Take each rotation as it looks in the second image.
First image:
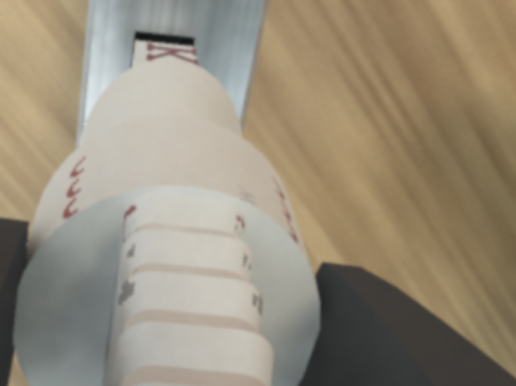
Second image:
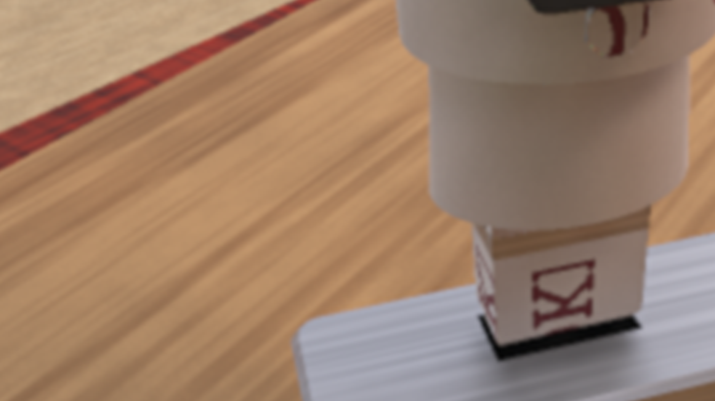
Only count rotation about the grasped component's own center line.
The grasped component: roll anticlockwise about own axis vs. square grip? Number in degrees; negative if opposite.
+2.2
